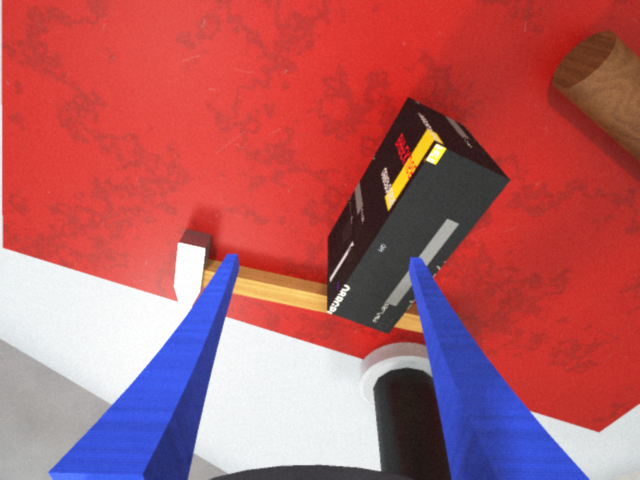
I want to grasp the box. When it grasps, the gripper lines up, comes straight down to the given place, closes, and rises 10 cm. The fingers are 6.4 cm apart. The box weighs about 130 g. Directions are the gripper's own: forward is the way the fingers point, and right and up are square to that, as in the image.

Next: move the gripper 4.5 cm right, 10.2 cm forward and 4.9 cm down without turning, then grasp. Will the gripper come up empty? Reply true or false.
false
